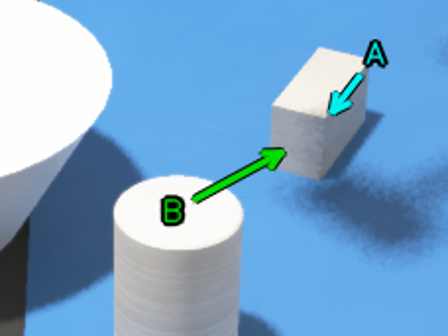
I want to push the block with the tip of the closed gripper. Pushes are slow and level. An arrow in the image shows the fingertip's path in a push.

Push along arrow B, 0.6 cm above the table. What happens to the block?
It slides along with almost no turn.
